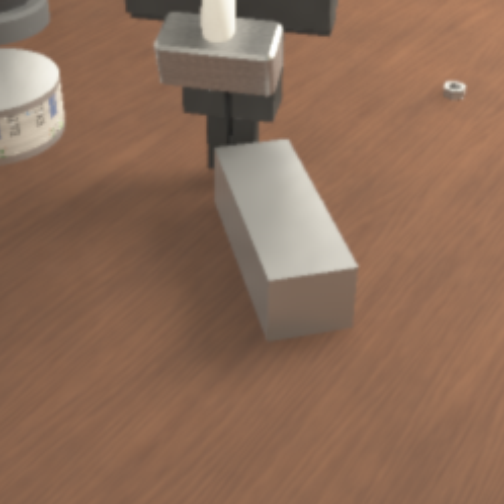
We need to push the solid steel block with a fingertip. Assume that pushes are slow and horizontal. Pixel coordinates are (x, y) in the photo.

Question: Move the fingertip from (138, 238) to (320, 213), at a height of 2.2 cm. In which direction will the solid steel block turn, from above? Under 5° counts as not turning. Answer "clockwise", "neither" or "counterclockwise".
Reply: clockwise
